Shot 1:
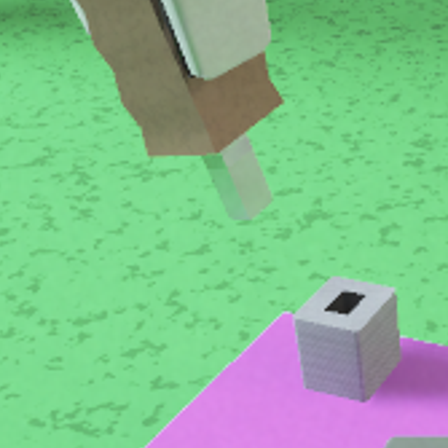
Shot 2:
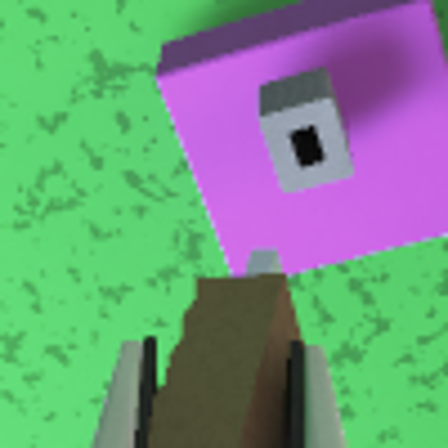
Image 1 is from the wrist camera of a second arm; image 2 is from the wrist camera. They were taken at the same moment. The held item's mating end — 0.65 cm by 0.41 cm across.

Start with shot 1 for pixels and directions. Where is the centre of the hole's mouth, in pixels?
(345, 302)

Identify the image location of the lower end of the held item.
(252, 211)

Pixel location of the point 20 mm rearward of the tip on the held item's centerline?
(199, 88)

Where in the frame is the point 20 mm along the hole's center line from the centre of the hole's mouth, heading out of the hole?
(333, 195)

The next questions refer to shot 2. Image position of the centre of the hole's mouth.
(307, 146)

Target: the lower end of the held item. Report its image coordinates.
(269, 262)

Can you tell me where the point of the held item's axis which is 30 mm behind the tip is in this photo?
(231, 397)

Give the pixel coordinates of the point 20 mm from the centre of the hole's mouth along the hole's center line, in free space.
(312, 201)

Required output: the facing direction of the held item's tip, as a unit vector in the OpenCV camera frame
[0.21, -0.71, 0.67]

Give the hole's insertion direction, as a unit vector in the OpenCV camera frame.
[0.02, -0.62, 0.79]

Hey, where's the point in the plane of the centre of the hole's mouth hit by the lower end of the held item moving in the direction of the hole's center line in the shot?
(268, 205)

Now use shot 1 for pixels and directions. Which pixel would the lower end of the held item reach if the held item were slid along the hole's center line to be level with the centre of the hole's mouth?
(271, 317)

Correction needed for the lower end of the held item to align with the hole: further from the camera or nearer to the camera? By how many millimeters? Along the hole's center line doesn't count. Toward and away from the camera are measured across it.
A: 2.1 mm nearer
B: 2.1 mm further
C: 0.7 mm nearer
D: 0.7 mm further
B

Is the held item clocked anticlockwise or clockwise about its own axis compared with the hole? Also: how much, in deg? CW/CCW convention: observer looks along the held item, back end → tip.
Unclear from this view: probably between 10° clockwise and 19° anticlockwise. I'd look again from closer, or from another side.

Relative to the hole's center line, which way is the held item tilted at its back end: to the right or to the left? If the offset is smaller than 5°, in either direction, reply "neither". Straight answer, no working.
Left

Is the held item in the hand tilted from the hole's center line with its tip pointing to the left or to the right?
Right

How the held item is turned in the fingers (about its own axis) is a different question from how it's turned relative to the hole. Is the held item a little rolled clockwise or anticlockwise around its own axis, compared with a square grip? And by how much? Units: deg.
Can't tell exactly from this view: somewhere between 8° clockwise and 21° anticlockwise. I'd look again from closer, or from another side.

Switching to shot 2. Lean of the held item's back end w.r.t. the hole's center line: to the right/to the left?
Left

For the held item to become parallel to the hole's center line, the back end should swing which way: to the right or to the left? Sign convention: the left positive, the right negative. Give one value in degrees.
-11
